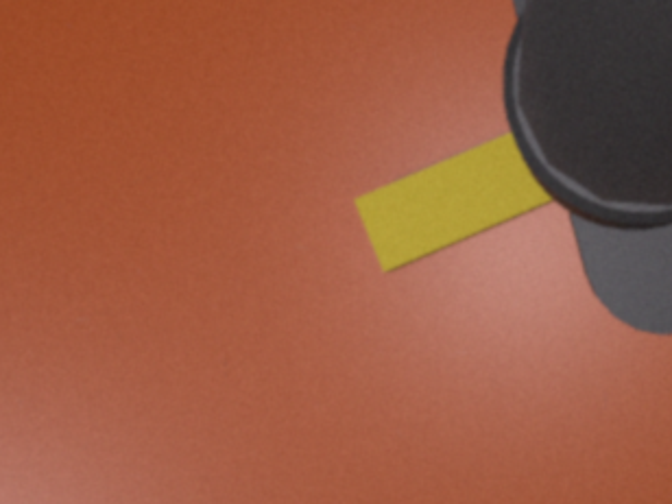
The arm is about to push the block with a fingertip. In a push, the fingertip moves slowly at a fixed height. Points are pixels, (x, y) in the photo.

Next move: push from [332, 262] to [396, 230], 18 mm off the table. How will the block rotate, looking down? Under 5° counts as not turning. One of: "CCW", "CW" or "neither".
neither
